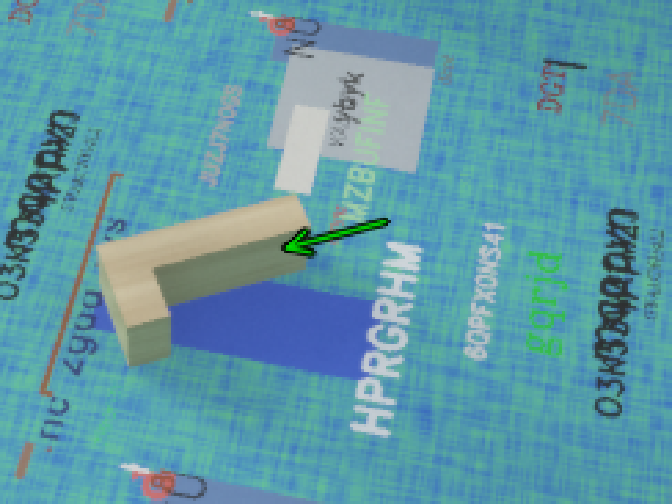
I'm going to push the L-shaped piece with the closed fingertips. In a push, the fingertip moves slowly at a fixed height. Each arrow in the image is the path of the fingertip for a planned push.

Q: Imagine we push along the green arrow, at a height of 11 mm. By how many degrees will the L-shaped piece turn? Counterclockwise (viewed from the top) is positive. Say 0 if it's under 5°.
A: 0
